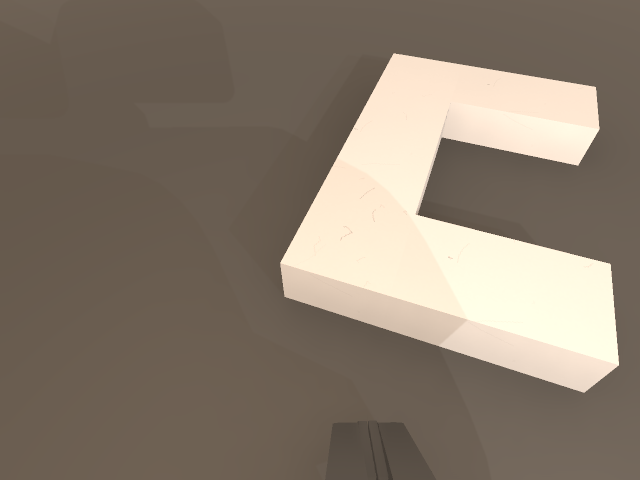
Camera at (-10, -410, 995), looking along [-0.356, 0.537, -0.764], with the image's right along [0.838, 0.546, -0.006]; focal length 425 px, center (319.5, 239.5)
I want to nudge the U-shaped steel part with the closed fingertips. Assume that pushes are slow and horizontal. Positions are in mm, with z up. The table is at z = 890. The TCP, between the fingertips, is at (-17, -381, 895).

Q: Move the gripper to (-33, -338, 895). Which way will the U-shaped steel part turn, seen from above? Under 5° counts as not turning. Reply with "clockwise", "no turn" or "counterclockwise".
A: no turn
